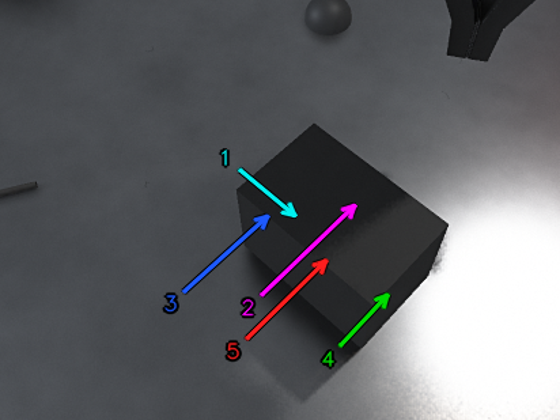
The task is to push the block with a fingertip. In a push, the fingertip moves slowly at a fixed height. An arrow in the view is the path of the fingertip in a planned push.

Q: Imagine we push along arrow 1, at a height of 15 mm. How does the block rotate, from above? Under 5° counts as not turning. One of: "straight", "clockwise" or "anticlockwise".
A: straight
